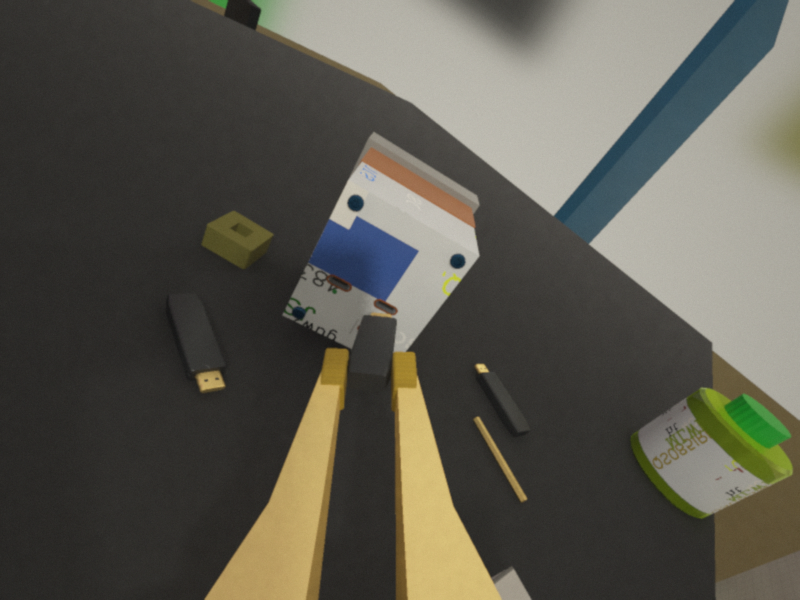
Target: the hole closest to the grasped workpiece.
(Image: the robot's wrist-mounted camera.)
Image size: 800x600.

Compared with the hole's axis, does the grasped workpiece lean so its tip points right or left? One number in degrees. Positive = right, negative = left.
-0.2
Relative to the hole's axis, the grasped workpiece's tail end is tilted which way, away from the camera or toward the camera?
Toward
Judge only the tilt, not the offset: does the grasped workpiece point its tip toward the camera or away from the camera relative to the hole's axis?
Away
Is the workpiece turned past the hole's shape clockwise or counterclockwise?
counterclockwise
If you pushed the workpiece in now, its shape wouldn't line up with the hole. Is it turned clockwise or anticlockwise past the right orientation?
It's turned anticlockwise past it.
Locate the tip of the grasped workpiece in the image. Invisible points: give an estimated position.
x=381, y=315
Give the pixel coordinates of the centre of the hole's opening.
x=385, y=307
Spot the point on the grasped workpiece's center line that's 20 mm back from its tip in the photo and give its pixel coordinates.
x=375, y=339
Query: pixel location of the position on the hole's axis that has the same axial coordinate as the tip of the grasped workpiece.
x=383, y=316
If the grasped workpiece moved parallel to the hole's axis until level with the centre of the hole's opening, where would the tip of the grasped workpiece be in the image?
x=383, y=306
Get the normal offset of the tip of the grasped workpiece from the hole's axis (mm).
1
